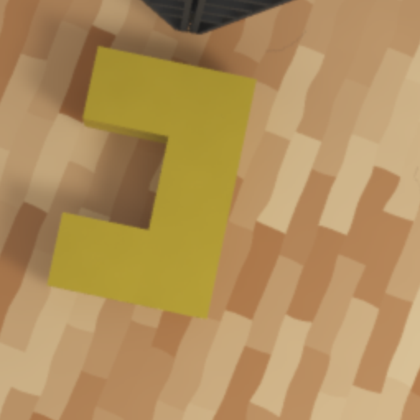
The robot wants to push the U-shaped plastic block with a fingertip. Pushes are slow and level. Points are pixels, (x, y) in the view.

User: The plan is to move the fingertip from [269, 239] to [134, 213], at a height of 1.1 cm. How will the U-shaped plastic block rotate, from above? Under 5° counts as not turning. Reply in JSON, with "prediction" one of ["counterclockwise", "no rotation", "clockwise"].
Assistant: {"prediction": "clockwise"}
